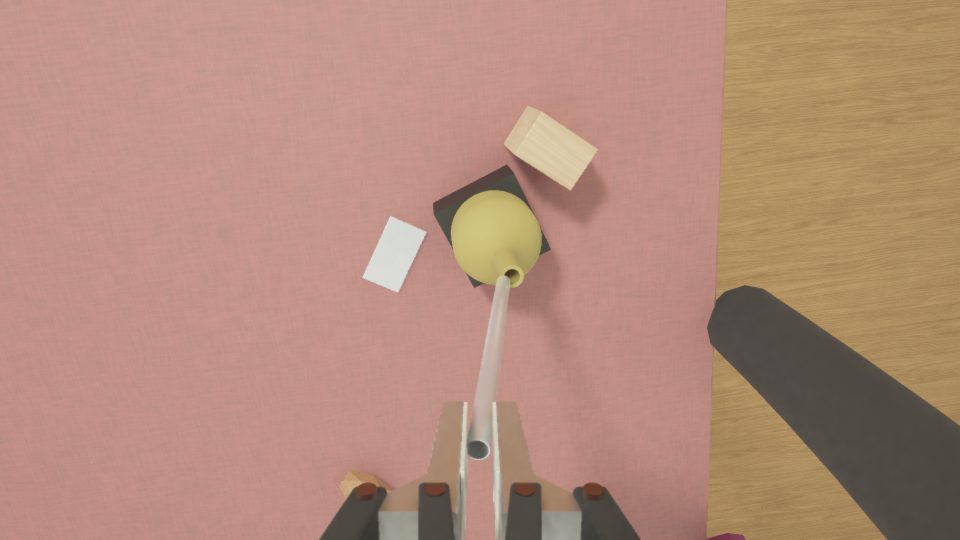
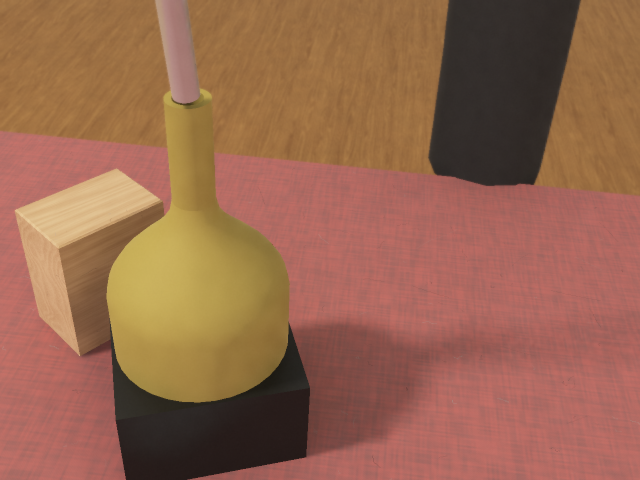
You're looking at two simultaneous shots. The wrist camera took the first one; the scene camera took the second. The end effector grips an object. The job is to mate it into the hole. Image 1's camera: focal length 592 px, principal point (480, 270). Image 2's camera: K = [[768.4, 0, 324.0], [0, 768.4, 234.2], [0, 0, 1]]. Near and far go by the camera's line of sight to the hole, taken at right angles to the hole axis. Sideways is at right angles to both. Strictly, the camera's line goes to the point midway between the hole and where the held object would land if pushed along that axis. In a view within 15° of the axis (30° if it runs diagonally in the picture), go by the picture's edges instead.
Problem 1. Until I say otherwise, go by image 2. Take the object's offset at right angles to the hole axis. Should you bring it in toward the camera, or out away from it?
Out away from it

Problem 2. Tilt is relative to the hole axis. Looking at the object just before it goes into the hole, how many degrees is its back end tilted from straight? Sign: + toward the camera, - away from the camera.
+9.3°

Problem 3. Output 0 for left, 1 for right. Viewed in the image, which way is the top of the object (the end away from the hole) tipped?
0
